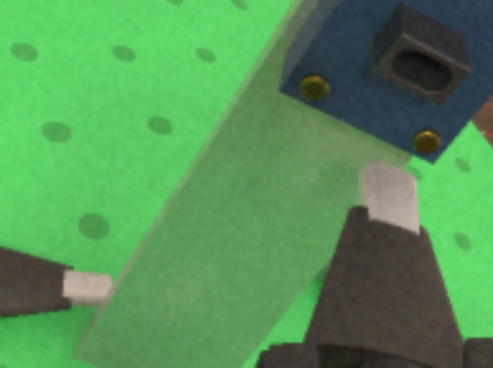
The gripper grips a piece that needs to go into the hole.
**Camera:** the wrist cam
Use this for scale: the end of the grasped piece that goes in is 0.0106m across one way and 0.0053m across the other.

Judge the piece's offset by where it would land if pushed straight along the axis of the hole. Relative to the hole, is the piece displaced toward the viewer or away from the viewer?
Away from the viewer

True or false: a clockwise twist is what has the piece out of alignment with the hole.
False

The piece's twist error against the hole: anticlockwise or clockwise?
The twist error is anticlockwise.

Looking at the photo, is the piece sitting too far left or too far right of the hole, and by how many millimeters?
Too far left, 7.2 mm

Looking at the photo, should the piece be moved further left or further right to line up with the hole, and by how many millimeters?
Further right, 7.2 mm

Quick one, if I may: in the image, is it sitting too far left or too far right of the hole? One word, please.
left
